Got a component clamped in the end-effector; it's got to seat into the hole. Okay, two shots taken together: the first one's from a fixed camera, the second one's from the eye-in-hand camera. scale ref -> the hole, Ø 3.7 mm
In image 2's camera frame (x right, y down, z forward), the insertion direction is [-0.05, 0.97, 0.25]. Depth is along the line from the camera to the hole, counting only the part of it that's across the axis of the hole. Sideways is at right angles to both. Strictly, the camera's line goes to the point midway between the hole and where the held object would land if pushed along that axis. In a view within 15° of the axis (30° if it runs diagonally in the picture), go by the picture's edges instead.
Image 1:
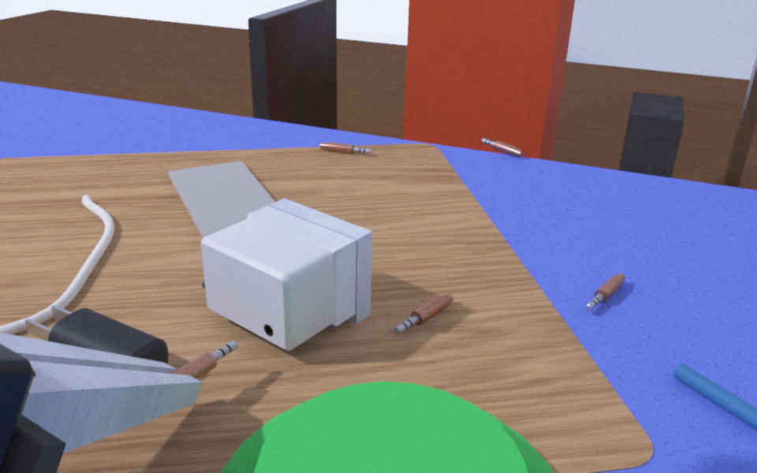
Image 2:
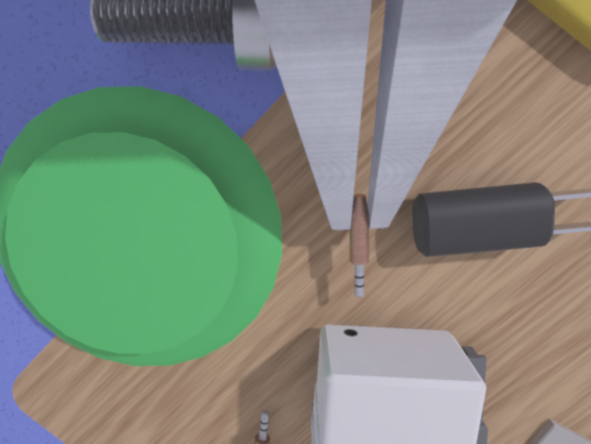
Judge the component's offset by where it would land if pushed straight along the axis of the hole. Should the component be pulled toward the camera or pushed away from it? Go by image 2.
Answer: pushed

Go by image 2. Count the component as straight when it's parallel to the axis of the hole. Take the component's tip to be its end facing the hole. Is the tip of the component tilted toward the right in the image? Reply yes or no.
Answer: yes

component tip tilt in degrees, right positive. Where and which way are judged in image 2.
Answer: 4.8

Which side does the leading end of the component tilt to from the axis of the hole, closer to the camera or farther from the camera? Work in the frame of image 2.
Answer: farther

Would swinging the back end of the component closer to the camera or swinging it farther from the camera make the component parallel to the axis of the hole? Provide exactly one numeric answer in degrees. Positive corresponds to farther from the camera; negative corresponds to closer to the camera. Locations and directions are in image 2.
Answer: 3.4

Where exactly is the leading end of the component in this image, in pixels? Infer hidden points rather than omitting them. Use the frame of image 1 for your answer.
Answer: [235, 343]

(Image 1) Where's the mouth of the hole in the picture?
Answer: [268, 330]

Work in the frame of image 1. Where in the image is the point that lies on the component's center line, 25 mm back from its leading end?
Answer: [188, 373]

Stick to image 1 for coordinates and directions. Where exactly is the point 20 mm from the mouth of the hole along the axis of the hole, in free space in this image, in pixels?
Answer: [231, 352]

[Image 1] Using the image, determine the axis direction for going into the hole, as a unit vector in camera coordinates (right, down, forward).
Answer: [0.62, -0.34, 0.71]

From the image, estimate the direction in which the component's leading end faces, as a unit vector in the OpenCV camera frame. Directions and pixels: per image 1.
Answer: [0.54, -0.33, 0.77]

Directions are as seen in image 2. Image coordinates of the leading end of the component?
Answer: [359, 295]

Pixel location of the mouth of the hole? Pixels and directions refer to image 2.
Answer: [350, 332]

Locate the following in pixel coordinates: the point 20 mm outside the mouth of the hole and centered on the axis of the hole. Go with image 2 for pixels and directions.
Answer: [355, 284]

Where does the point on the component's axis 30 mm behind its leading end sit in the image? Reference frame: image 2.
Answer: [359, 219]

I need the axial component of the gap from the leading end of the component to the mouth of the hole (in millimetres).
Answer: 16.1 mm

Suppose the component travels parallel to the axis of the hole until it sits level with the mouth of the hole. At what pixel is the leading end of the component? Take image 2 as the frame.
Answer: [355, 334]

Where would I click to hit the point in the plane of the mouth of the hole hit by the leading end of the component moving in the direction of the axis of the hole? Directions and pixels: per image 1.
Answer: [265, 326]

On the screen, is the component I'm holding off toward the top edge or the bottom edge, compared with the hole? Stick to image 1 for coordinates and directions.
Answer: top

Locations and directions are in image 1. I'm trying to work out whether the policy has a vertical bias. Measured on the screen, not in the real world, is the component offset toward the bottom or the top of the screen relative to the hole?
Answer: Top
